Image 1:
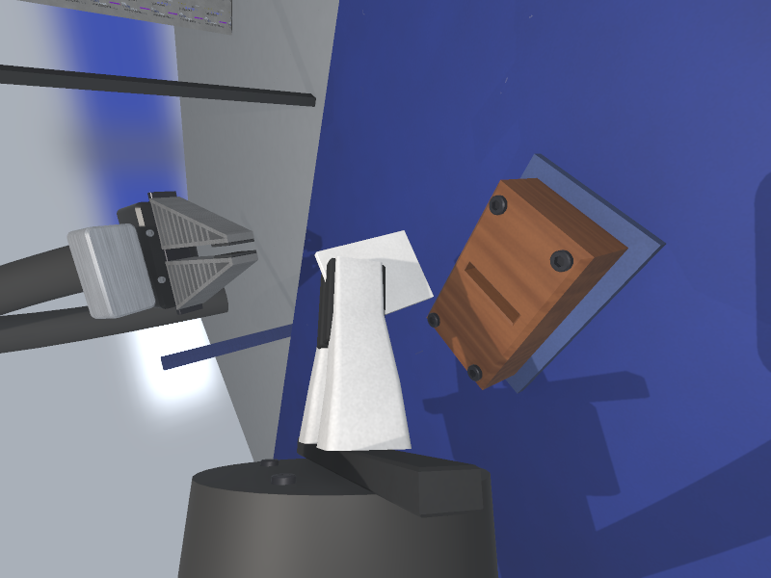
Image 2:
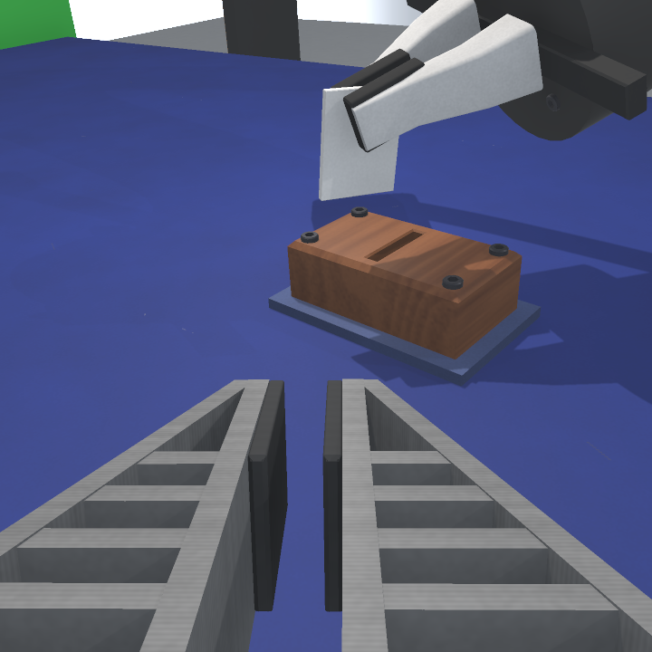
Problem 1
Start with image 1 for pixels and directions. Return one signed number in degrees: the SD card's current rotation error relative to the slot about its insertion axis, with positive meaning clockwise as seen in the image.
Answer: 25
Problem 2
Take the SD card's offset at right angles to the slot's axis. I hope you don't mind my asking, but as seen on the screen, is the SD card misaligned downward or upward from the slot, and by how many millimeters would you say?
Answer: Upward, 14.6 mm
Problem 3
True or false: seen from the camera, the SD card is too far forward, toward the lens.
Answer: False
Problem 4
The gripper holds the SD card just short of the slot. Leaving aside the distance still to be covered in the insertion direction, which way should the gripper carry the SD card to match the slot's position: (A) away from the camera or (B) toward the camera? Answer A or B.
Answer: B
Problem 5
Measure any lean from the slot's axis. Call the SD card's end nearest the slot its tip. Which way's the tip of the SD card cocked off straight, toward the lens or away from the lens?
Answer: Toward
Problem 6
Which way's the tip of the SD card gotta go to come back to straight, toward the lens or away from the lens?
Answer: Away
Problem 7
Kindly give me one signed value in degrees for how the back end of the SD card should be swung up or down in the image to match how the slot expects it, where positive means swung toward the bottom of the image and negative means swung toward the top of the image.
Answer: -4°
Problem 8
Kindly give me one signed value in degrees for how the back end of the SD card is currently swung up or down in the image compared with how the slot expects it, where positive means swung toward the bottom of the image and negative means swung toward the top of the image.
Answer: +4°
